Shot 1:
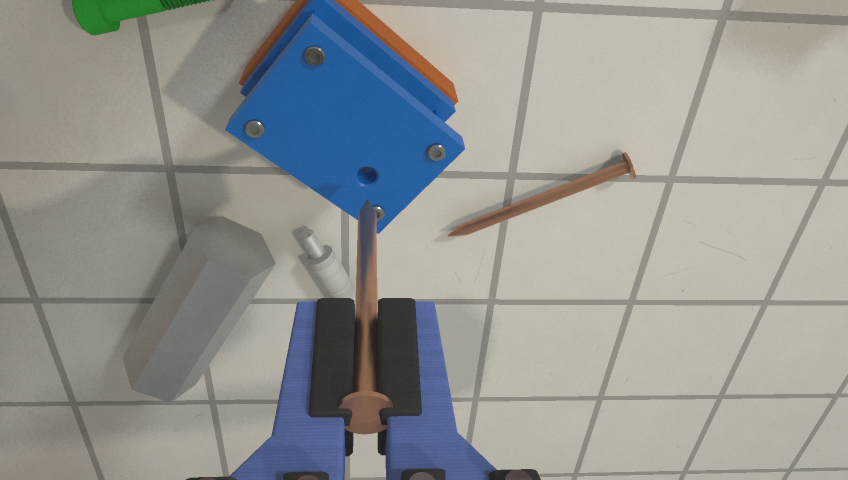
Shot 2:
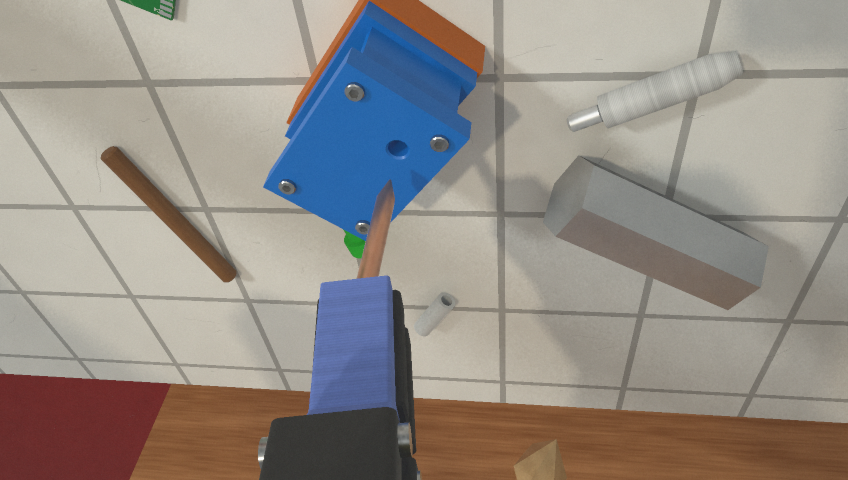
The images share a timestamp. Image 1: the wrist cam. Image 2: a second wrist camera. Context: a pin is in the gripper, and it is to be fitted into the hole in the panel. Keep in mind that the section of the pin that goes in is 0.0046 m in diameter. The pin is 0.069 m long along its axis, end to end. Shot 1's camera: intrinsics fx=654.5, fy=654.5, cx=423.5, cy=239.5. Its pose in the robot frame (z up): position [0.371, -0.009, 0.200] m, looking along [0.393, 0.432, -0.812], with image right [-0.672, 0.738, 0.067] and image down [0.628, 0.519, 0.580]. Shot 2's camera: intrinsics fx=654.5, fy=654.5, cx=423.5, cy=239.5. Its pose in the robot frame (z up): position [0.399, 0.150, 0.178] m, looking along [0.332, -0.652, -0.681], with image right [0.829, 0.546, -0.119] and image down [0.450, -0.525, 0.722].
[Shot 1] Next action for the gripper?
It's lined up and straight, so slide it straight in.
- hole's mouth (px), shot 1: [366, 176]
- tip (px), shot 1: [367, 200]
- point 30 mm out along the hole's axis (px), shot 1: [366, 241]
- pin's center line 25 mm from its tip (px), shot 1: [366, 259]
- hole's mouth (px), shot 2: [397, 149]
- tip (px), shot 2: [390, 180]
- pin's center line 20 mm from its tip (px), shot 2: [376, 238]
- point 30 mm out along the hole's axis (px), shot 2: [378, 231]
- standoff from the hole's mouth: 12 mm
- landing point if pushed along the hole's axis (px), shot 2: [397, 149]
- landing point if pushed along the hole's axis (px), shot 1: [367, 176]
